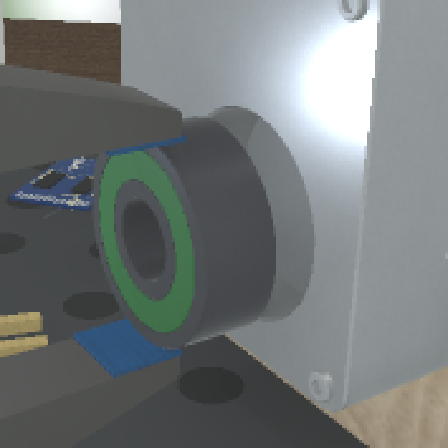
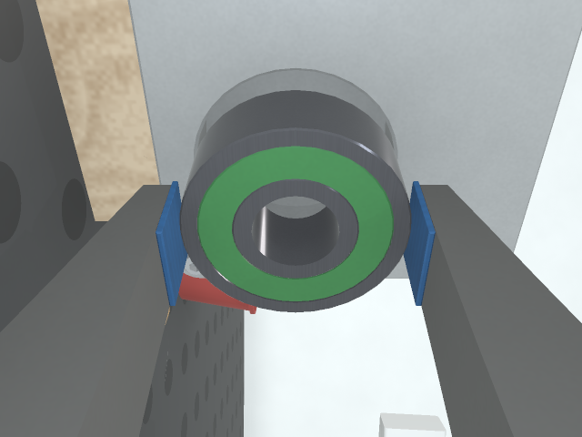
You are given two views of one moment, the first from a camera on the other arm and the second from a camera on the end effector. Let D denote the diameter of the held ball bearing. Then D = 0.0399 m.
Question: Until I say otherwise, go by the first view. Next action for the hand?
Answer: It's lined up and straight, so slide it straight in.
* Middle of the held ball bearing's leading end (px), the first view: (211, 223)
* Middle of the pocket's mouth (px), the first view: (244, 214)
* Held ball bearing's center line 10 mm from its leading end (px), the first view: (164, 235)
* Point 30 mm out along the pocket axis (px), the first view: (101, 250)
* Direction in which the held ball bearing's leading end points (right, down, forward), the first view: [0.82, -0.19, 0.54]
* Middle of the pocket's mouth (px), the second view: (295, 166)
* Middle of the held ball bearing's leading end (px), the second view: (295, 187)
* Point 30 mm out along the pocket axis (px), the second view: (295, 263)
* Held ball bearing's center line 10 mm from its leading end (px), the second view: (295, 217)
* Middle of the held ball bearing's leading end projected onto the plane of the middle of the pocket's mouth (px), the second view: (295, 166)
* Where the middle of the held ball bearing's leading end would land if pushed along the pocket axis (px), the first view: (244, 215)
